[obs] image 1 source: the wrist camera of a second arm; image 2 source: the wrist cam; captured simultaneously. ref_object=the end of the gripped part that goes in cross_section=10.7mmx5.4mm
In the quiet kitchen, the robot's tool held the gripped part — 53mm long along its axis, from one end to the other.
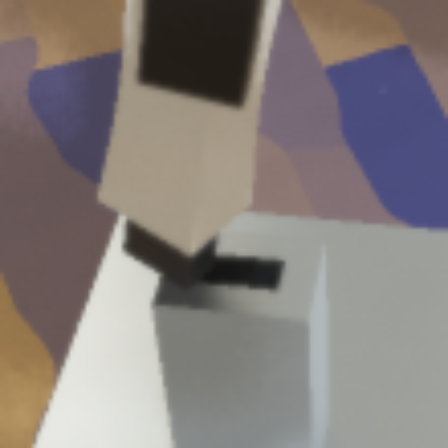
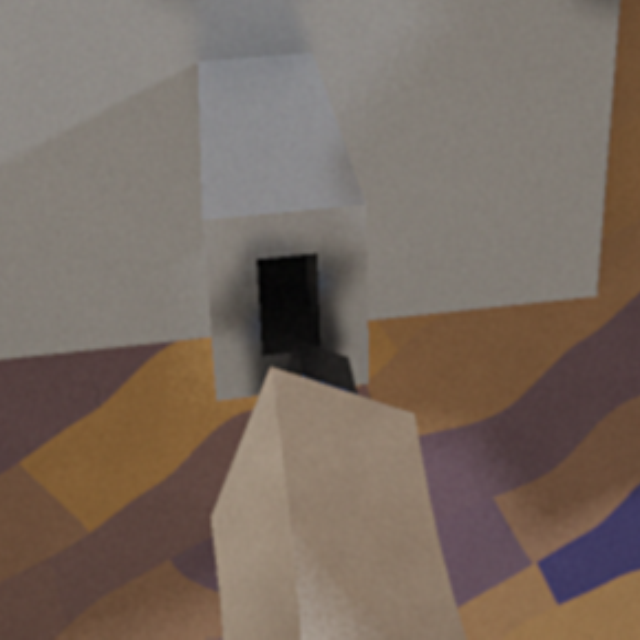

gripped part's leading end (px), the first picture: [167, 261]
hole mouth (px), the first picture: [240, 271]
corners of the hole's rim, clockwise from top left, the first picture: [203, 252], [285, 260], [278, 291], [194, 282]
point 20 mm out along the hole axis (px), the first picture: [230, 152]
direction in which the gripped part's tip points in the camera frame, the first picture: [-0.21, 0.65, 0.73]
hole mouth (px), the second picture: [289, 305]
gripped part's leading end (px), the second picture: [302, 394]
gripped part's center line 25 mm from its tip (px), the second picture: [332, 600]
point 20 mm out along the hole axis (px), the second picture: [318, 479]
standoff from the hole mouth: 1 mm
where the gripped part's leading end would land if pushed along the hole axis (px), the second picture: [301, 385]
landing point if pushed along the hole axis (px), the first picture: [168, 268]

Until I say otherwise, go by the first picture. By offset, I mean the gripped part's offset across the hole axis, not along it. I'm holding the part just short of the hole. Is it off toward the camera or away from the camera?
It's off away from the camera.

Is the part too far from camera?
Yes

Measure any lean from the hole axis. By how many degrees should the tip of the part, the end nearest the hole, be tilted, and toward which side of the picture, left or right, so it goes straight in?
11° to the right

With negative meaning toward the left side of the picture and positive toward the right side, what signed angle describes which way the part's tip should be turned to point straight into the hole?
+11°

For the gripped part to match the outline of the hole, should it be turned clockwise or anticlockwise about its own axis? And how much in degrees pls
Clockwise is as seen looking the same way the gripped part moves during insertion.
anticlockwise, 24 degrees
